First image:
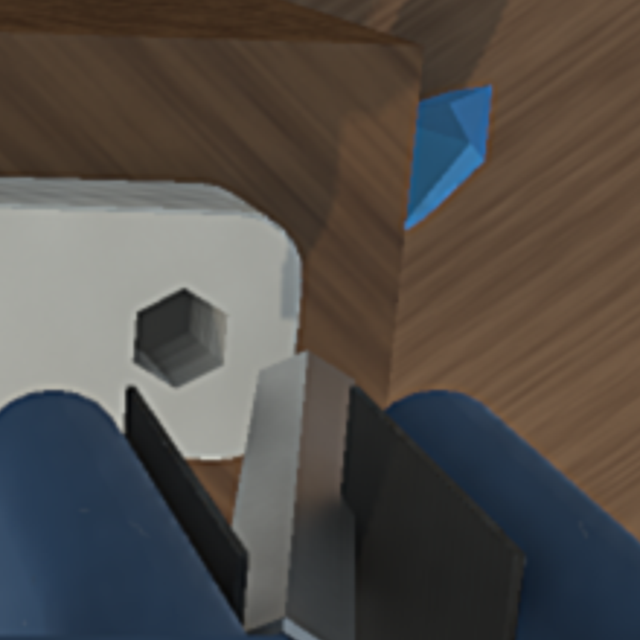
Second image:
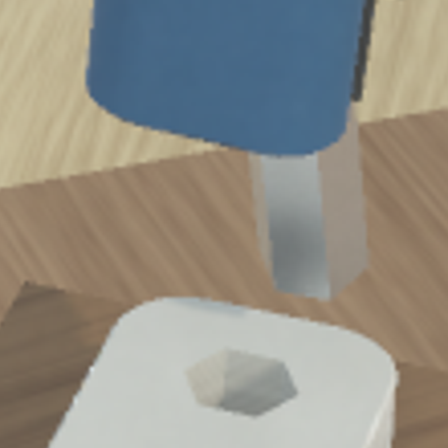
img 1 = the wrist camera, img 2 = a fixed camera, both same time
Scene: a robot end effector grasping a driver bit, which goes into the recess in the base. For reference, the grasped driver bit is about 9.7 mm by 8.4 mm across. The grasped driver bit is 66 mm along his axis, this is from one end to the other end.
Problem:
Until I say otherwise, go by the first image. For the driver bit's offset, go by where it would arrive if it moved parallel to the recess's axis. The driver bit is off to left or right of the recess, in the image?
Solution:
Right
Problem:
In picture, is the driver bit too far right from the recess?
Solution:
Yes
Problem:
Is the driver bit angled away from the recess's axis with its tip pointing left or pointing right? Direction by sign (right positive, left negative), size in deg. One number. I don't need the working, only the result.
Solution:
+20.5
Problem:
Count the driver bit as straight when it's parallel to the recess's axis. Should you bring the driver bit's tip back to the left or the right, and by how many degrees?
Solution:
The left, 20.5°
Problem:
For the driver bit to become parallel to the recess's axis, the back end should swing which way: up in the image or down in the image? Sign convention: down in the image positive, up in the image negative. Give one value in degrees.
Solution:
+1.5
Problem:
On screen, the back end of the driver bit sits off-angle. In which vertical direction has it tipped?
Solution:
Up
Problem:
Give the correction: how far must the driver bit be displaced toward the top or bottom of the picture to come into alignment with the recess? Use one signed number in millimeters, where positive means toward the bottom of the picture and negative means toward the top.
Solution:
-3.7 mm
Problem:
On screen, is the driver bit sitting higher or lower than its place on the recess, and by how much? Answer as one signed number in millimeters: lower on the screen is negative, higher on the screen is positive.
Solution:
-3.7 mm
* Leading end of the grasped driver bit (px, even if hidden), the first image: (304, 398)
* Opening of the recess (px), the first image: (180, 338)
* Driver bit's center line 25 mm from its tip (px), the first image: (297, 482)
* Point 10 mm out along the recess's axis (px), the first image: (210, 370)
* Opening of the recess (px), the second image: (241, 382)
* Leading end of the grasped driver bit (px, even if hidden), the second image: (314, 261)
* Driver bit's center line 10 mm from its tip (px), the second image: (307, 191)
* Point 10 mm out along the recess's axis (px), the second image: (246, 286)
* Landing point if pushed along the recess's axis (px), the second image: (309, 328)
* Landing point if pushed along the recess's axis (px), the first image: (279, 375)
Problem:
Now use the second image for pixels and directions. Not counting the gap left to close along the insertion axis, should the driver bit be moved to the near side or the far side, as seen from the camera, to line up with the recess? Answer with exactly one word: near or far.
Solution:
near
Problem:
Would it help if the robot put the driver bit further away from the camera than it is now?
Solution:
No
